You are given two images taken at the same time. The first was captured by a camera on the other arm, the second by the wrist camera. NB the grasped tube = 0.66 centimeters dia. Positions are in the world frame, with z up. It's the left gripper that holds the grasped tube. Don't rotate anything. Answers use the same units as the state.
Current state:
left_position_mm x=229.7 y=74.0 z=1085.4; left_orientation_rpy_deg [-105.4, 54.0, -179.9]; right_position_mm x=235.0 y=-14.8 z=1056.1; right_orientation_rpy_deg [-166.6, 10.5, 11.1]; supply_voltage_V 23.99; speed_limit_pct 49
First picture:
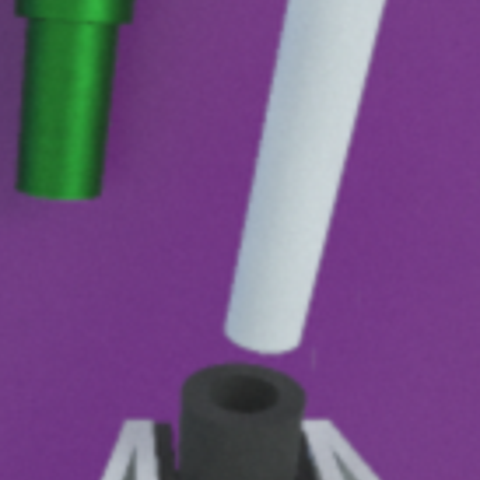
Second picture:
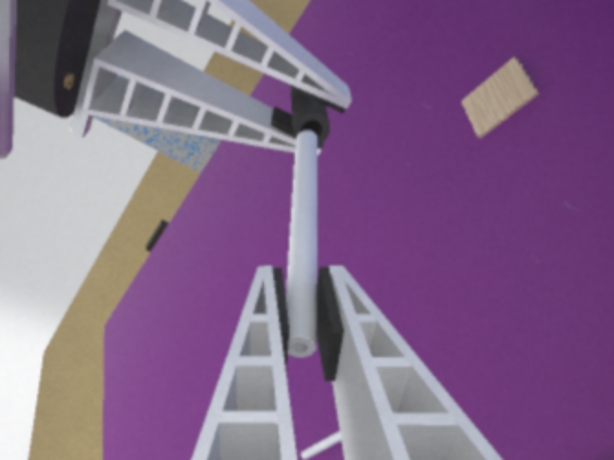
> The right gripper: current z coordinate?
1056.1
